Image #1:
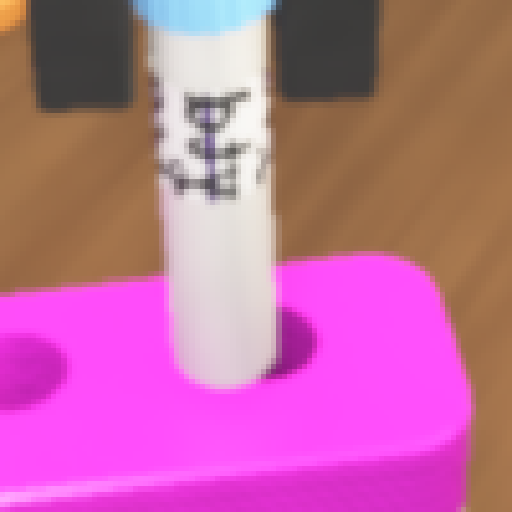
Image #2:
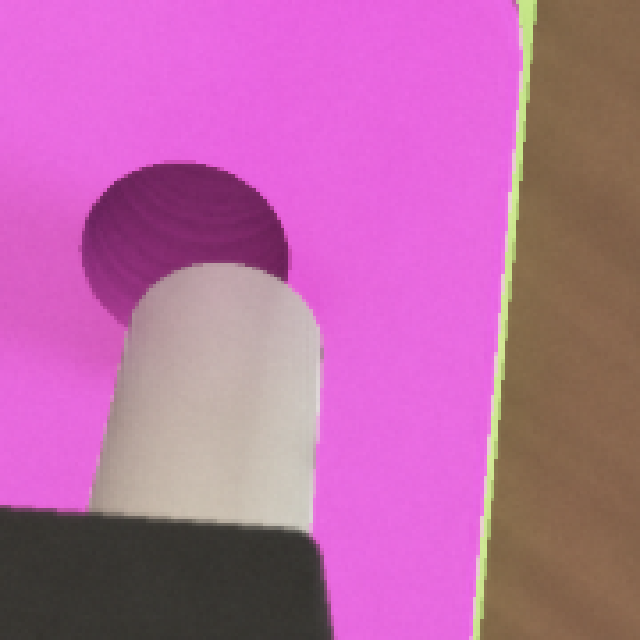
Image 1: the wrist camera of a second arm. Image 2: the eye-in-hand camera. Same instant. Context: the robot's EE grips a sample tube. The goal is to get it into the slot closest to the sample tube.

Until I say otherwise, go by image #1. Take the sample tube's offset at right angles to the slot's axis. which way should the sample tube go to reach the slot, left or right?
right
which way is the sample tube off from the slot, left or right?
left
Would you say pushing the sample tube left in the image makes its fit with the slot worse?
Yes
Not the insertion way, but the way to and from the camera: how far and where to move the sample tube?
3.3 mm farther from the camera
